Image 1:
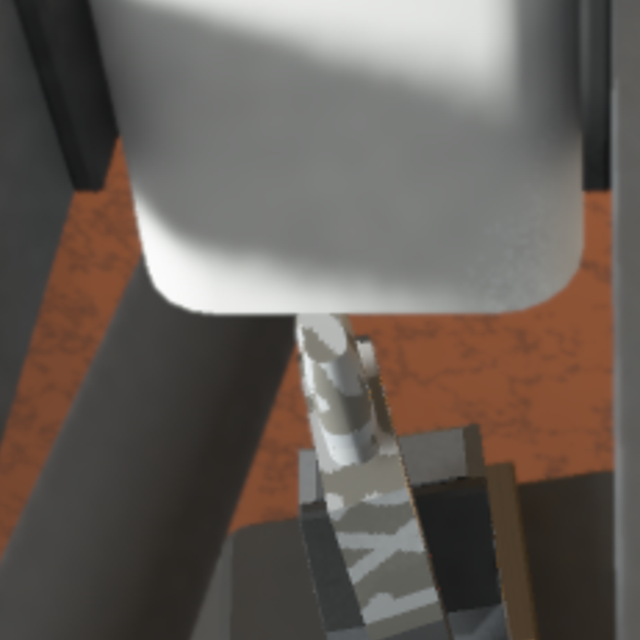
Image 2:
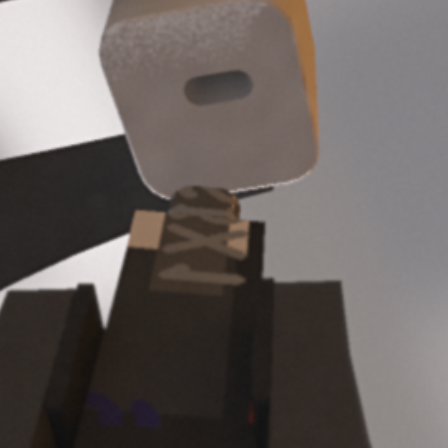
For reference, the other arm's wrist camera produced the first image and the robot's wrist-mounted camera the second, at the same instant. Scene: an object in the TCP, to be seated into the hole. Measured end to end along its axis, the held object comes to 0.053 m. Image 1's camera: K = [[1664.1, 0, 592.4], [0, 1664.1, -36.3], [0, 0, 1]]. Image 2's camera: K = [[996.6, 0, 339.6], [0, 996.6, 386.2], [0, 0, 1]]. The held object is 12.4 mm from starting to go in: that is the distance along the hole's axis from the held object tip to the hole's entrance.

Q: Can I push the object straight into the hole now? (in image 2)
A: No. Tilt the object's tail end 6° to the far side, pivoting on its tip. Turn it 17° counterclockwise, as seen from its tail end. Move the object 7.4 mm to the near side. Then guide it straight in.

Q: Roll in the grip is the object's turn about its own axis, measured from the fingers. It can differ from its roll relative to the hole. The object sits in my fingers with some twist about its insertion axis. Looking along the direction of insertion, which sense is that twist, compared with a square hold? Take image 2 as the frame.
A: Clockwise

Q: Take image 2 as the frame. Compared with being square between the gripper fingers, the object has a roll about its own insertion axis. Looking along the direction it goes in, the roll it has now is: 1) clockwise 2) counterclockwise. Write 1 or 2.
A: 1

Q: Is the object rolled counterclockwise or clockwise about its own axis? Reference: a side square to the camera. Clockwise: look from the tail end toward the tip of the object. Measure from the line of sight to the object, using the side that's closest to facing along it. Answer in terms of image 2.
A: counterclockwise
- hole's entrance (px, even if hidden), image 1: (420, 158)
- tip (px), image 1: (321, 326)
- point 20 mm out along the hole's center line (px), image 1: (438, 373)
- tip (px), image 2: (206, 197)
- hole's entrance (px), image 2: (218, 88)
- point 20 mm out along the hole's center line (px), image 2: (208, 178)
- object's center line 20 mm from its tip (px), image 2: (192, 289)
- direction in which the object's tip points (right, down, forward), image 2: [-0.04, -0.62, 0.79]
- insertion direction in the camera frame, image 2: [-0.04, -0.70, 0.72]
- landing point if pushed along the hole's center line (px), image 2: (212, 141)
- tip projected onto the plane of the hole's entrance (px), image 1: (302, 187)
